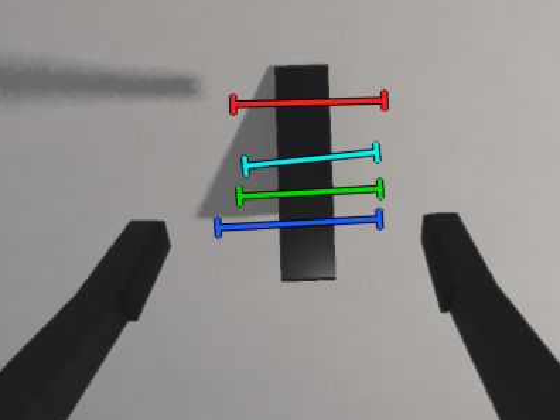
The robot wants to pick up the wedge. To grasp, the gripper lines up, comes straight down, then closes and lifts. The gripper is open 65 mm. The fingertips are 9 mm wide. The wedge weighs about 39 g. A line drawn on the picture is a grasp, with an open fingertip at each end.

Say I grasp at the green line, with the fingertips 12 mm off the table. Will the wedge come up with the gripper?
Yes.
